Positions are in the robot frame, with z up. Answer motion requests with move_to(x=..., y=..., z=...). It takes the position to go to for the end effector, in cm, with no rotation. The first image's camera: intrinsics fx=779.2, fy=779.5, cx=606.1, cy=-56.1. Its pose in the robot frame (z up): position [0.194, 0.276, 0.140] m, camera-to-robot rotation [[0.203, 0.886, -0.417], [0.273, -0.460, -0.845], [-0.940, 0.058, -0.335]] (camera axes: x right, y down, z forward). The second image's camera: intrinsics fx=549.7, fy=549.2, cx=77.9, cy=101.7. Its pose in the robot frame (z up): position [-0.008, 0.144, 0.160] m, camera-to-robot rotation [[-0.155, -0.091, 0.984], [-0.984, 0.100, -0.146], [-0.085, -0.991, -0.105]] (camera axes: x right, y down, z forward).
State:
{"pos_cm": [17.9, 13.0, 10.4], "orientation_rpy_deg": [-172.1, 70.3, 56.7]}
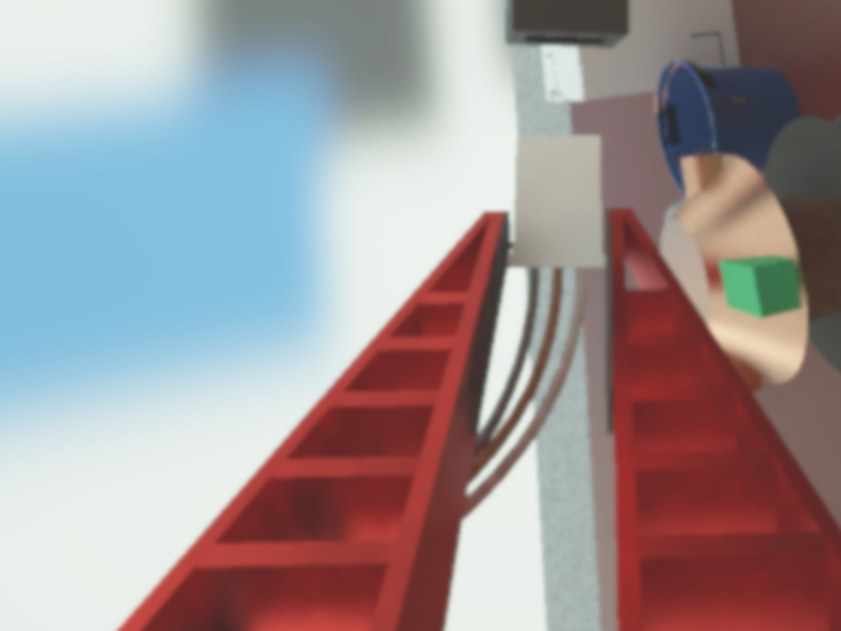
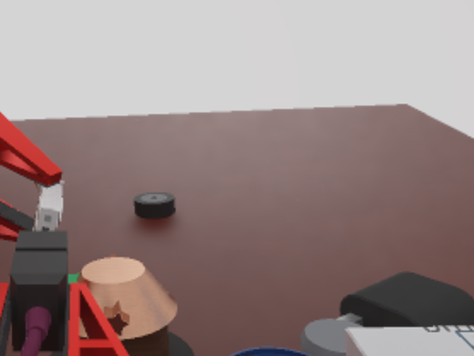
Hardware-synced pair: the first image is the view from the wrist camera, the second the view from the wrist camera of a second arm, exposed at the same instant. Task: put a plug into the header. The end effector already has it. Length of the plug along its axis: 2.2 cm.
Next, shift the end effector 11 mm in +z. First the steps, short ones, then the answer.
Now at [17.9, 13.0, 10.4]
Move by [0.0, 0.0, 1.1]
x: 17.9 + 0.0 = 17.9
y: 13.0 + 0.0 = 13.0
z: 10.4 + 1.1 = 11.5
Answer: move_to(x=17.9, y=13.0, z=11.5)
